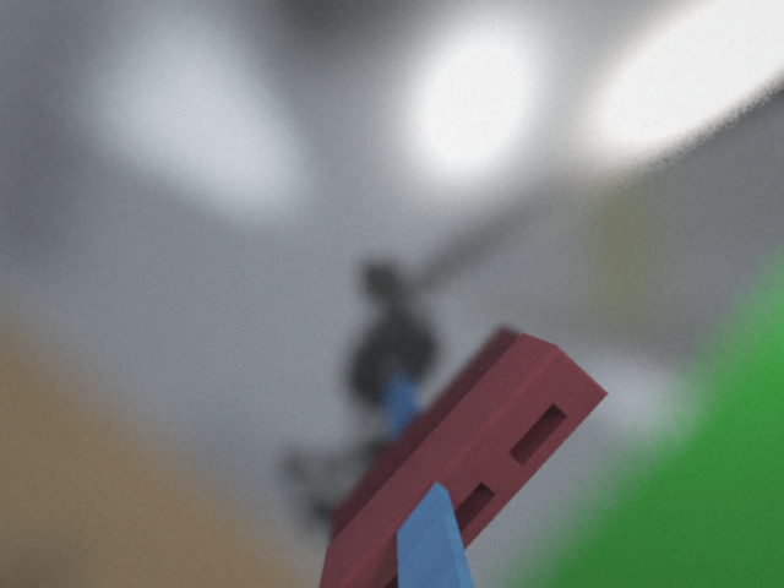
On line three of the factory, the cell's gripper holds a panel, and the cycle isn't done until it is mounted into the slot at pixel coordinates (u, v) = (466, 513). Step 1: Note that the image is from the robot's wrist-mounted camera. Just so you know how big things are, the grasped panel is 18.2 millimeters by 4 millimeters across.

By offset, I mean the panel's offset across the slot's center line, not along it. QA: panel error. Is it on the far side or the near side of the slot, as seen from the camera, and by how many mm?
Near side, 6 mm
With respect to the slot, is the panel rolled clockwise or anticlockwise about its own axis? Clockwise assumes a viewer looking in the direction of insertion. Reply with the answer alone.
anticlockwise
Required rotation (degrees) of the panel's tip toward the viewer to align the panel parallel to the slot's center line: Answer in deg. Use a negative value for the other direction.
3
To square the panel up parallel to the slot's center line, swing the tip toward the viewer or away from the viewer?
toward
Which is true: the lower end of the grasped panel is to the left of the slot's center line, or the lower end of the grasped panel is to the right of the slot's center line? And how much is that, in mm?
left, 12 mm
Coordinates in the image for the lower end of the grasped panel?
[422, 510]
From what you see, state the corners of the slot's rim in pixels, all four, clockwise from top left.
[481, 482], [496, 494], [450, 545], [435, 532]
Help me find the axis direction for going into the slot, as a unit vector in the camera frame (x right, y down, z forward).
[-0.04, -0.05, 1.00]
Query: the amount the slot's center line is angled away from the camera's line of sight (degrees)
41°
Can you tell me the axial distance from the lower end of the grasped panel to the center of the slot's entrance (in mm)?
2 mm
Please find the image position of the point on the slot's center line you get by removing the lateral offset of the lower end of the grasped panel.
[467, 518]
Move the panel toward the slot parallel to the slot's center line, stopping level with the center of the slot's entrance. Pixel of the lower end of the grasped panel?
[421, 505]
